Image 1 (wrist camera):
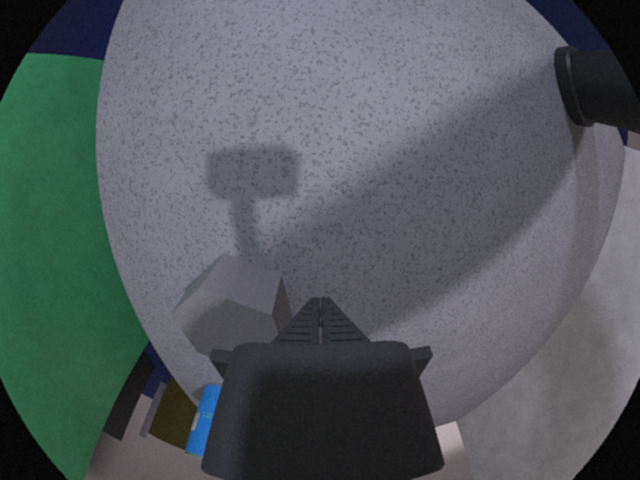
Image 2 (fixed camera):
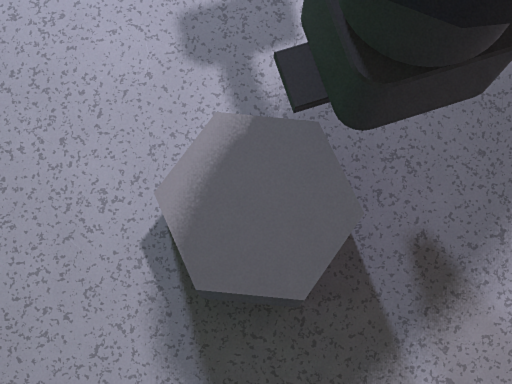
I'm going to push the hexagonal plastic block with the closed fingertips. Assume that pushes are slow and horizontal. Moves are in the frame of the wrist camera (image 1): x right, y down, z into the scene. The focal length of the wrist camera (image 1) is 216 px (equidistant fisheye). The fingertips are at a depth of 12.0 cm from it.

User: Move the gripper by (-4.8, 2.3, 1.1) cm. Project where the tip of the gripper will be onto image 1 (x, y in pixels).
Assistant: (247, 326)

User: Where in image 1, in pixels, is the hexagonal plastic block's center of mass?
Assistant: (235, 317)

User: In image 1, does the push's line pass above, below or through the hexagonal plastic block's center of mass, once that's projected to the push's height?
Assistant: Through it

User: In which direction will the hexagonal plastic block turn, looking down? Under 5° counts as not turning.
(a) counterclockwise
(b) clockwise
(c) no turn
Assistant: c

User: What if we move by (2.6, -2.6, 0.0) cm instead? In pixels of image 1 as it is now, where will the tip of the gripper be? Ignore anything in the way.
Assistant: (367, 254)

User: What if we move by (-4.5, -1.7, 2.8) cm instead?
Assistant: (256, 264)

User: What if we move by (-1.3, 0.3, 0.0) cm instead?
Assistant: (298, 304)

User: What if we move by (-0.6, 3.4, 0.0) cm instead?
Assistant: (310, 352)
